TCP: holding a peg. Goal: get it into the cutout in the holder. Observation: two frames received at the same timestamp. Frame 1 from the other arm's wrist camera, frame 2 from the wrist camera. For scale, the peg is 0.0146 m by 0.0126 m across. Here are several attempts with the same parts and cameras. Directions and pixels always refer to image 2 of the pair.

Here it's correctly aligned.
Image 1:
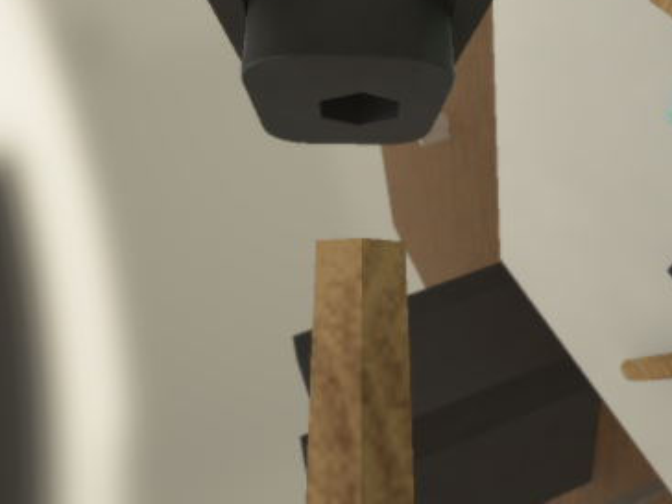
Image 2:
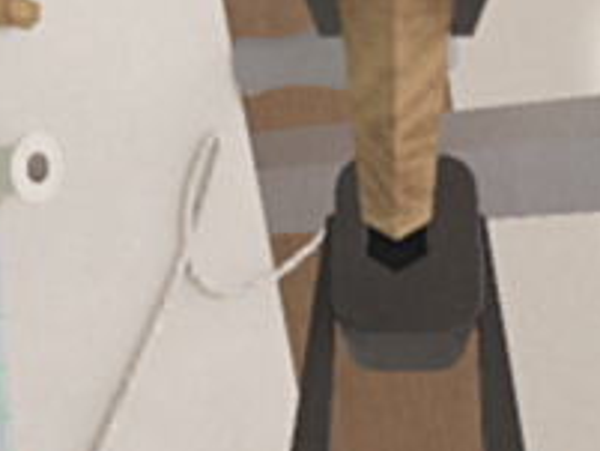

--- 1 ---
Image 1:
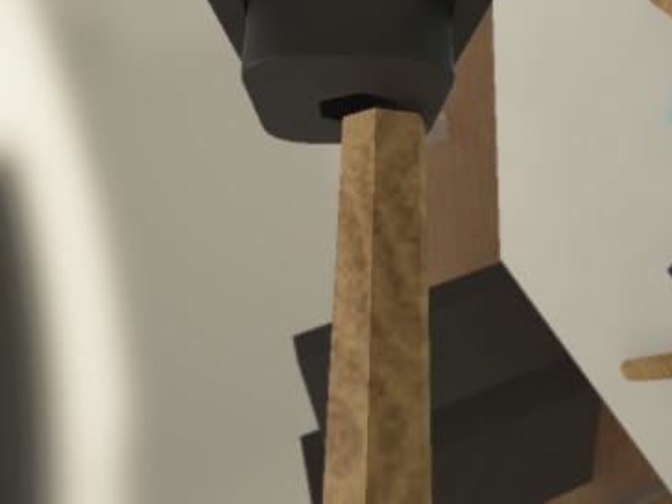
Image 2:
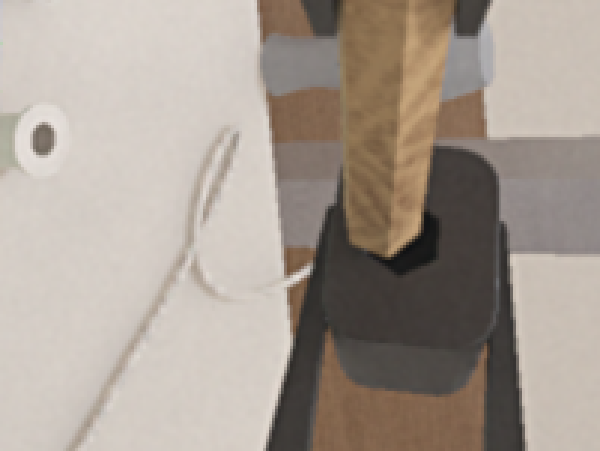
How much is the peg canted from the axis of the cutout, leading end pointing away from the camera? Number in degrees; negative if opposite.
-1
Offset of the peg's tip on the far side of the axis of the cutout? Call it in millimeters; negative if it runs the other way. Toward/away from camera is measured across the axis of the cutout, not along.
+2.6
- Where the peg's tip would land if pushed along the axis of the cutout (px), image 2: (381, 221)

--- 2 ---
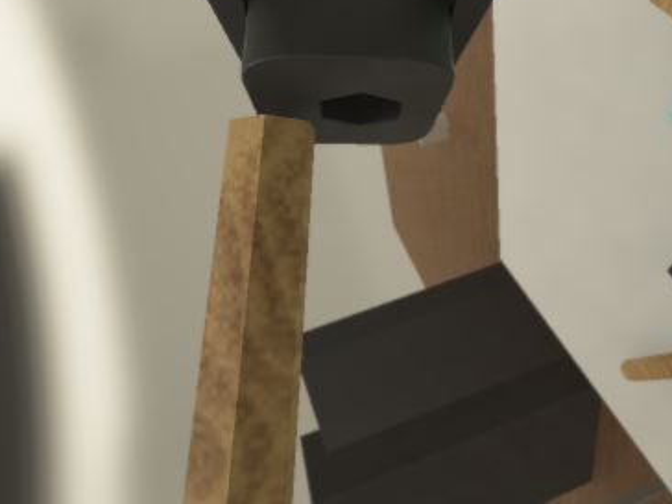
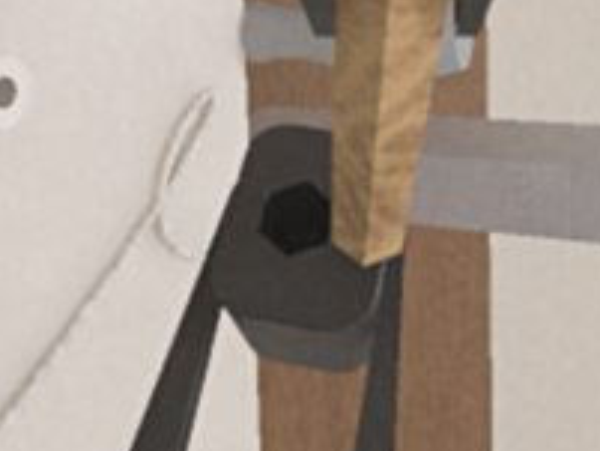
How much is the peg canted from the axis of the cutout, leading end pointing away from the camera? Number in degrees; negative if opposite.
-5
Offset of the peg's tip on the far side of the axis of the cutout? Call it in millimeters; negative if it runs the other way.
-4.9
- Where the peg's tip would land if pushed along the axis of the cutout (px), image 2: (369, 232)

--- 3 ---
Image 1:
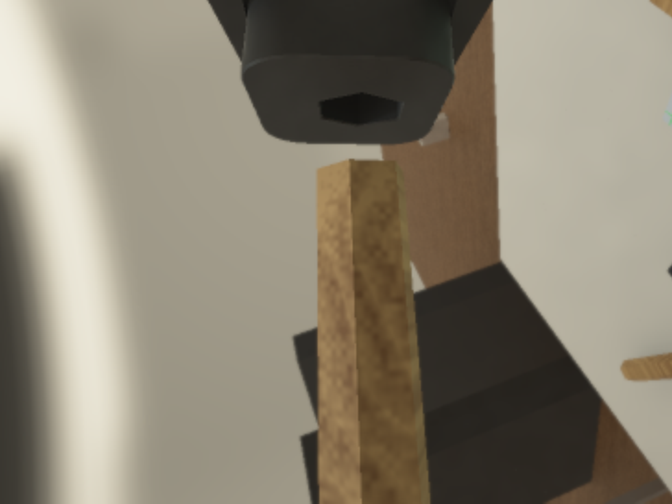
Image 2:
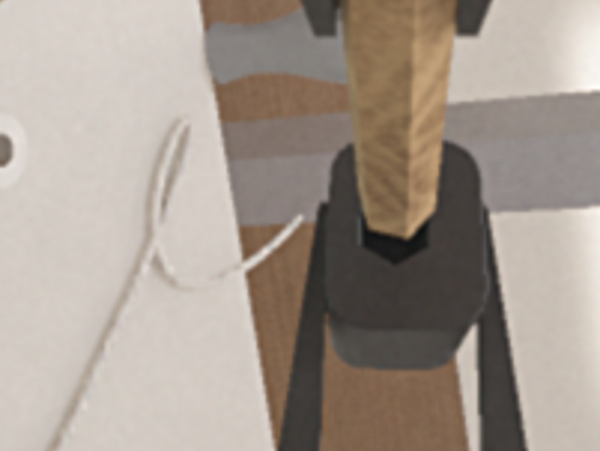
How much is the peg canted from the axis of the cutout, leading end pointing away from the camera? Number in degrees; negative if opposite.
0
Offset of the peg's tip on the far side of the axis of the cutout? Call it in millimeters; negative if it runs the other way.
+1.8
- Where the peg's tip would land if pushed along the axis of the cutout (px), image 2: (394, 217)

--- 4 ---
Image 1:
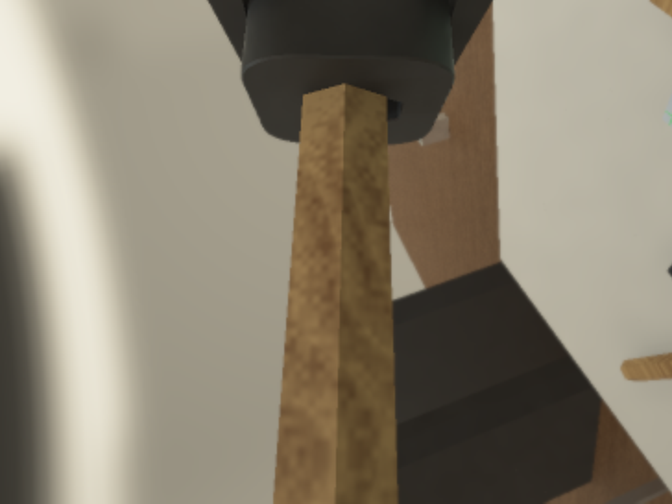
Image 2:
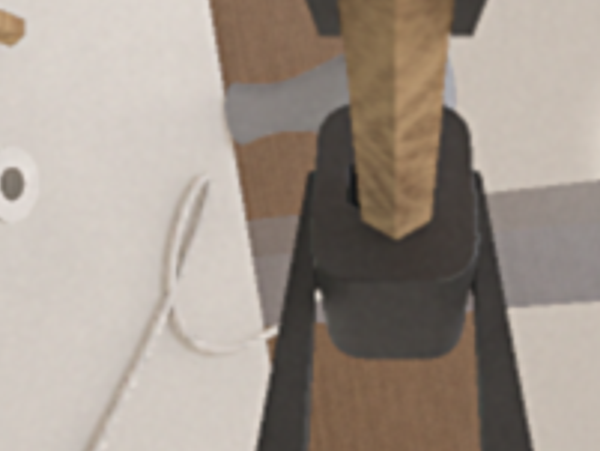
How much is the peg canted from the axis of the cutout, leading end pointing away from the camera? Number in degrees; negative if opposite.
+7
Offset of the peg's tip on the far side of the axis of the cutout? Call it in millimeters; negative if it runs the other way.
-4.2
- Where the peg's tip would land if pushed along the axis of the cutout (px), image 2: (396, 203)

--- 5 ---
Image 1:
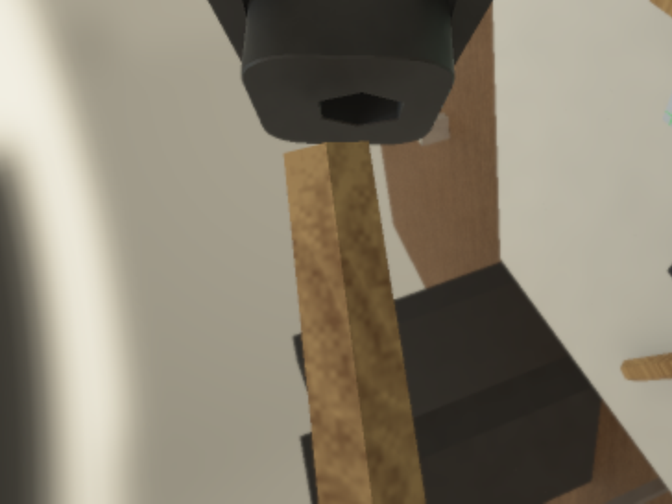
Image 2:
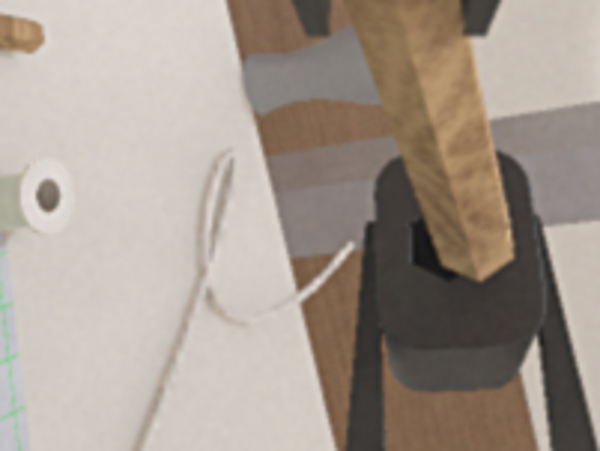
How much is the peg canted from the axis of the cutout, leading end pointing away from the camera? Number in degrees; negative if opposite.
-5
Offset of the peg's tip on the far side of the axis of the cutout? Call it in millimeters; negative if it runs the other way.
-2.0
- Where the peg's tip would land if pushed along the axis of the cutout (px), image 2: (473, 255)
